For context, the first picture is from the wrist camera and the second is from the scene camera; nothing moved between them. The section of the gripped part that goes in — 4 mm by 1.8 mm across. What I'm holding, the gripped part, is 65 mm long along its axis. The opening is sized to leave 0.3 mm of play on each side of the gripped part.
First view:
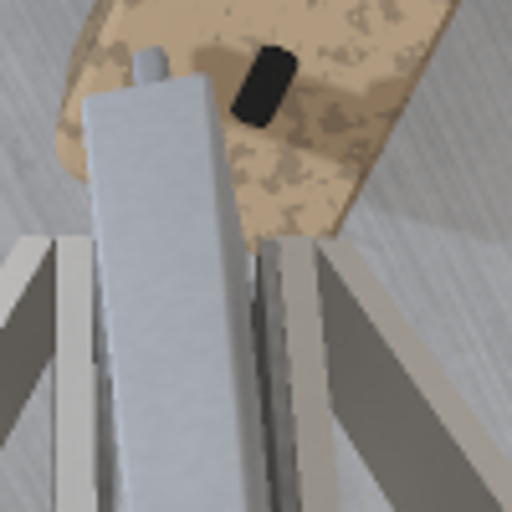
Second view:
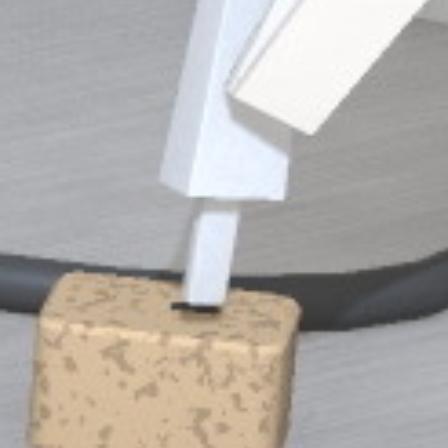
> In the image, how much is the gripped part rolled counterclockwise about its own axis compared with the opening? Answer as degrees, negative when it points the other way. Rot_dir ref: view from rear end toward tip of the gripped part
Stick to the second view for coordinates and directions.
35.2

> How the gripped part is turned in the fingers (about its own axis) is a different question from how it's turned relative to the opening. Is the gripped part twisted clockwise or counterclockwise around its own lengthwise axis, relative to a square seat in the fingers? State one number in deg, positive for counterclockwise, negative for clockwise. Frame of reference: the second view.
12.6

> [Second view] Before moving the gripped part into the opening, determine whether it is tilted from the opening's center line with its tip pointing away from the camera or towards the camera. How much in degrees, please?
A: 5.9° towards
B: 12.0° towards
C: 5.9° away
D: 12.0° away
A

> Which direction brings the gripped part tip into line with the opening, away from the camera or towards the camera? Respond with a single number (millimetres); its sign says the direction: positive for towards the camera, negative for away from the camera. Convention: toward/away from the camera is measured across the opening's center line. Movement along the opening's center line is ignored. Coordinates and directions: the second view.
-5.7

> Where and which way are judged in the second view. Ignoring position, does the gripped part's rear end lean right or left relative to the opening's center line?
Right

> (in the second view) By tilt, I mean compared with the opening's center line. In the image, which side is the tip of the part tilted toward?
Left

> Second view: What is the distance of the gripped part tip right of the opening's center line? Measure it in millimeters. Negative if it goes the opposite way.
0.6

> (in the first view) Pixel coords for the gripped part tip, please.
(155, 81)

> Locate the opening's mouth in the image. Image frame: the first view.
(265, 86)

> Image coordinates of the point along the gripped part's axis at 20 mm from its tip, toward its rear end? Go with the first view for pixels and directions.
(175, 280)

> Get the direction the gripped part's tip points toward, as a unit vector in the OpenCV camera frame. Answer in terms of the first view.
[0.02, -0.50, 0.87]

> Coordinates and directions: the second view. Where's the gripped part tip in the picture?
(202, 301)

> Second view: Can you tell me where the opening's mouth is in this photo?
(195, 308)

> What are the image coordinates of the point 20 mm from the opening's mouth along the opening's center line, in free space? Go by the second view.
(214, 100)

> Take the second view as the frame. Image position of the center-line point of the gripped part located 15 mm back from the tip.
(229, 141)

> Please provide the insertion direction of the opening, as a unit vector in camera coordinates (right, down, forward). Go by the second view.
[-0.03, 0.93, 0.38]

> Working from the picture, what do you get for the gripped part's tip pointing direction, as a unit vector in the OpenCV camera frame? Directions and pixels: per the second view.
[-0.12, 0.95, 0.29]

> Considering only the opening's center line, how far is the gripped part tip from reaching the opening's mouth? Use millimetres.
2.6 mm

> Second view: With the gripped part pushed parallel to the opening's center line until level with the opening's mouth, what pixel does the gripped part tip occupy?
(200, 329)

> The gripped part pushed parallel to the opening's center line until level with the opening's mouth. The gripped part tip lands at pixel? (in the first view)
(156, 64)

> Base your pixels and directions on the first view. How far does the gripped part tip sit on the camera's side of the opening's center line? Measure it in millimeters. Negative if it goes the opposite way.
1.1

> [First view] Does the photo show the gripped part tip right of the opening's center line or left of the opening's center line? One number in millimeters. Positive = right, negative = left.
-5.6

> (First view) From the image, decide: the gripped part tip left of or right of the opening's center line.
Left
